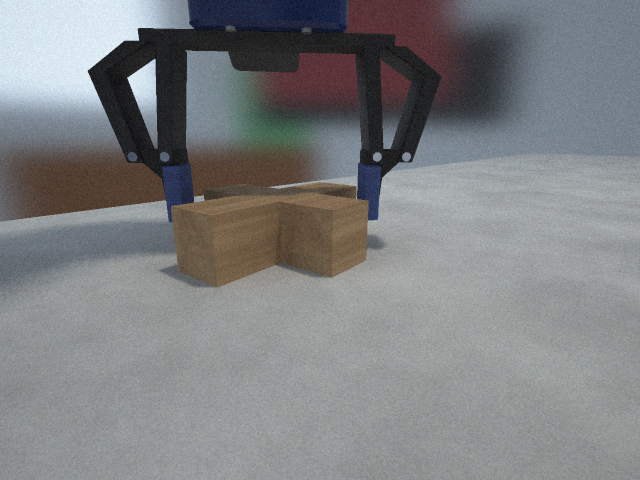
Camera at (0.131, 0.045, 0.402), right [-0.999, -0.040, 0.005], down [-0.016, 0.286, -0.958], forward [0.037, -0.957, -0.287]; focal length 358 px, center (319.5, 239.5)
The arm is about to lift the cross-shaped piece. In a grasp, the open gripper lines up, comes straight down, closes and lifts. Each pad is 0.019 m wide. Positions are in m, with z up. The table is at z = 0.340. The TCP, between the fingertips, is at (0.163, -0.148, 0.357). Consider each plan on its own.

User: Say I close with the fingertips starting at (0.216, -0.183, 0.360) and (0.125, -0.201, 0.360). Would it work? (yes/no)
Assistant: no

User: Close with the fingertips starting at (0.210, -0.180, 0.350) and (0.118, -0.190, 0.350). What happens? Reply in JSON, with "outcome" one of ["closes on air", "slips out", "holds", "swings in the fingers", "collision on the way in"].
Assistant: {"outcome": "slips out"}

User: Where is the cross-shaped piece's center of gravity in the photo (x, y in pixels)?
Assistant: (279, 222)

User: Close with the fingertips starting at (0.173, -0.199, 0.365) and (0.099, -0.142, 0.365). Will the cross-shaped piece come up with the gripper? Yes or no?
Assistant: Yes

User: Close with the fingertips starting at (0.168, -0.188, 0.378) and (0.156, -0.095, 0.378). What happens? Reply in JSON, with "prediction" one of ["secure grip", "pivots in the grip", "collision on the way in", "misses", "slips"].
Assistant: {"prediction": "misses"}

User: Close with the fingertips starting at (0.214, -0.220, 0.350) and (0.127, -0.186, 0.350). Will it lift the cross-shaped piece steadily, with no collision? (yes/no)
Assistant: no

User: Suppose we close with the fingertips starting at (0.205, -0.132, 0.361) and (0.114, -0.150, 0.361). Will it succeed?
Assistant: Yes

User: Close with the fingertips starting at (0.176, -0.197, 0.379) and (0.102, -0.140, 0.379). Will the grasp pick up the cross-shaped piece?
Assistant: No.

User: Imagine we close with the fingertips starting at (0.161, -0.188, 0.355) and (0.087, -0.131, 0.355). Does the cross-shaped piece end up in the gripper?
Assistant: Yes

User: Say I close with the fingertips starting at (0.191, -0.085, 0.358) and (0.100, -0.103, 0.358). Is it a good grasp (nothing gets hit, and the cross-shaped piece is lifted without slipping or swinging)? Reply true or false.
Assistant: false

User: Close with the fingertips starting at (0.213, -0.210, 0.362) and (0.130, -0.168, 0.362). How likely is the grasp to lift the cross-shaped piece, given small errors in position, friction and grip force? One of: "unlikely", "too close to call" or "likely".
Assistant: unlikely
